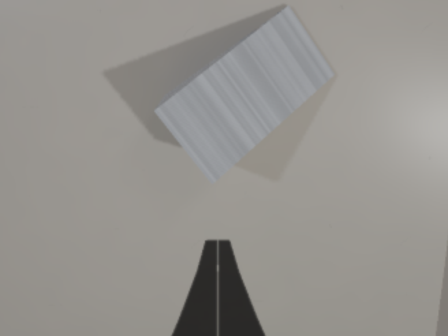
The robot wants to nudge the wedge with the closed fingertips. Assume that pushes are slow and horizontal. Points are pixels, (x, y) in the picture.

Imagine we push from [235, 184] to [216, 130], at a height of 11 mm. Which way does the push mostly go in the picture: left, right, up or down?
up

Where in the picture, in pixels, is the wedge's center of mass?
[232, 101]

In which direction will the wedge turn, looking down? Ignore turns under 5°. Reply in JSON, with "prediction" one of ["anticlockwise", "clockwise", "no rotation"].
{"prediction": "clockwise"}
